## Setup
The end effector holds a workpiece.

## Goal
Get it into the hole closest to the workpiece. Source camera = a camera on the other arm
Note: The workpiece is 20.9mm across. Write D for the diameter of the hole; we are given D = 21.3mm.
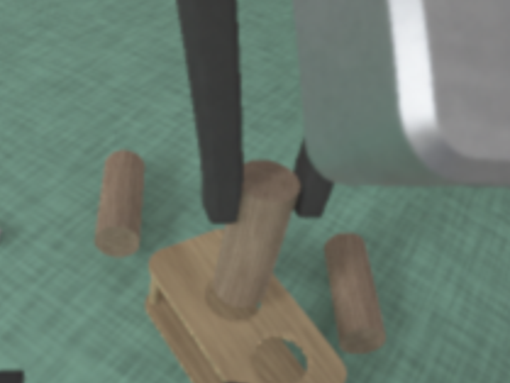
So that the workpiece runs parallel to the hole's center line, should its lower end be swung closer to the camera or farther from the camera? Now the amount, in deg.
0 degrees
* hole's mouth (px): (236, 296)
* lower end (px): (239, 286)
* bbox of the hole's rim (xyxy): [209, 276, 262, 318]
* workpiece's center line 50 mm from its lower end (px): (265, 191)
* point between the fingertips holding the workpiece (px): (263, 208)
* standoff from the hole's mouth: 6.7 mm
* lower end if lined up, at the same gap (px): (239, 286)
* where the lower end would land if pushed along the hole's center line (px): (236, 296)
